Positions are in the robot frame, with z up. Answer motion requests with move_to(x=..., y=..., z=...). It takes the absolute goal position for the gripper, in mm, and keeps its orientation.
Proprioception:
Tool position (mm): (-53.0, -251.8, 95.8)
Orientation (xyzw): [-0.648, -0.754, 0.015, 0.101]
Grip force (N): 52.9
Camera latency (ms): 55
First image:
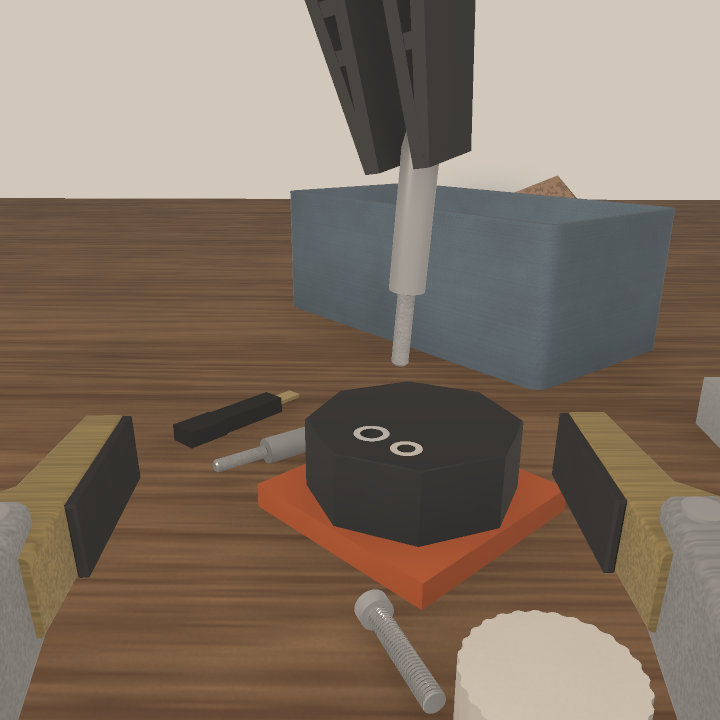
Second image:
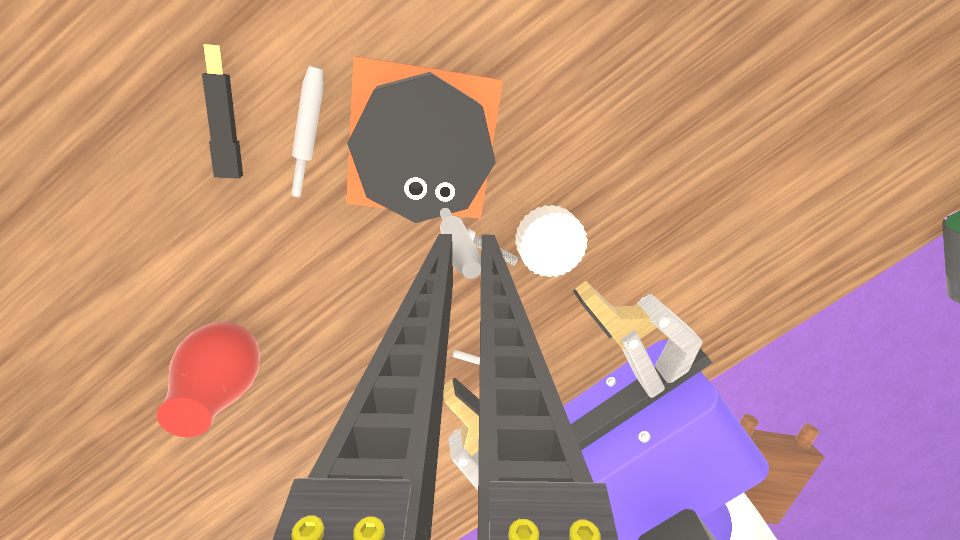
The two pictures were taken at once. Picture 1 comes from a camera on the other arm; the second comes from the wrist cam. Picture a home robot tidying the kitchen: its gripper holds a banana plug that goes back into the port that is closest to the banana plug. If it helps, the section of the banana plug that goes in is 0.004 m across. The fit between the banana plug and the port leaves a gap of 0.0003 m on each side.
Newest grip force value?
52.9 N
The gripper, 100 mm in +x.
move_to(x=47.0, y=-251.8, z=95.8)
